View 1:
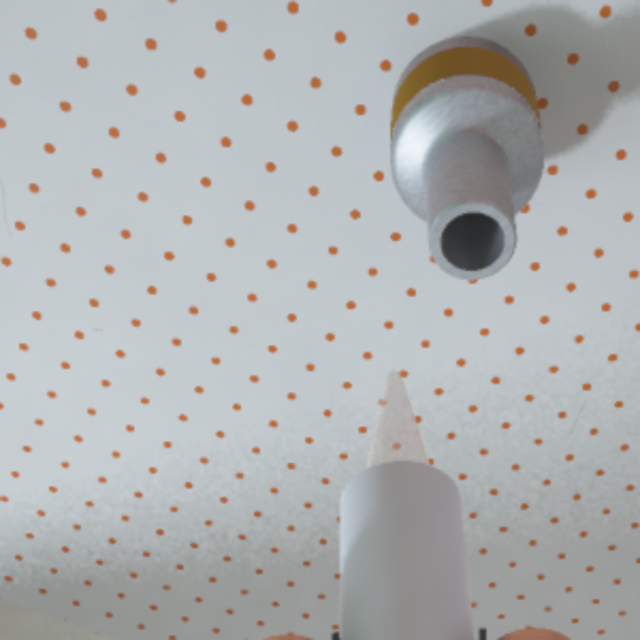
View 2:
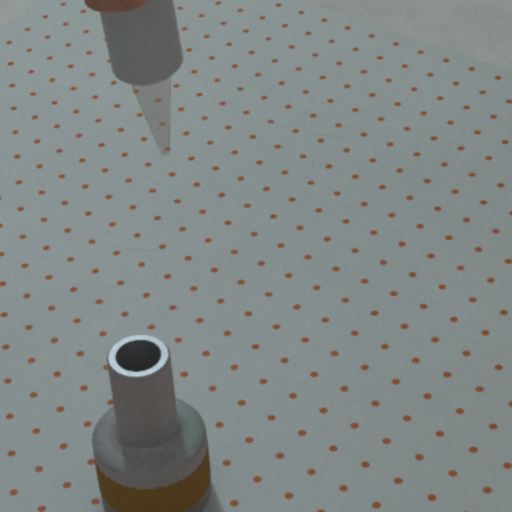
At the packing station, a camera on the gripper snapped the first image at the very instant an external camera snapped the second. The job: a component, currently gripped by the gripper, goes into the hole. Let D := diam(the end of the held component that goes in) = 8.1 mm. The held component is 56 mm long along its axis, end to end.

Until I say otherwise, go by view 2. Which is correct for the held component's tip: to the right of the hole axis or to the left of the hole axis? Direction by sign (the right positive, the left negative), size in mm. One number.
9.7

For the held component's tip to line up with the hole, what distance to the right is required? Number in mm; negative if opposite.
-9.7

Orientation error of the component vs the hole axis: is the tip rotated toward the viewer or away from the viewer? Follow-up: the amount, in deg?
1.6 degrees away

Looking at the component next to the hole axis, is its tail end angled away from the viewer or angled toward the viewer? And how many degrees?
1.6 degrees toward

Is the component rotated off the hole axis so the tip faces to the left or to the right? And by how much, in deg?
4.3 degrees right

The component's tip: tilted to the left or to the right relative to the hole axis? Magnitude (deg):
4.3 degrees right

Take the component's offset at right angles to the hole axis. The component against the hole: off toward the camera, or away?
away

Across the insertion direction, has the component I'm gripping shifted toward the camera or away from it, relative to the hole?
It has shifted away from the camera.
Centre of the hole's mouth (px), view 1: [472, 242]
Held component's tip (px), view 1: [394, 376]
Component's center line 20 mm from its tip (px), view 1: [400, 503]
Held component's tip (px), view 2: [165, 152]
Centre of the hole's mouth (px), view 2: [138, 355]
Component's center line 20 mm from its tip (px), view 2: [147, 63]
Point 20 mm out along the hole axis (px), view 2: [128, 279]
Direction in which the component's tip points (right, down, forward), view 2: [0.17, 0.68, 0.71]
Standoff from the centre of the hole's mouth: 41.8 mm
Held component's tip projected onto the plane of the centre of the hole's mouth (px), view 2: [182, 319]
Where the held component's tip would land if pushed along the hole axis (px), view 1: [397, 191]
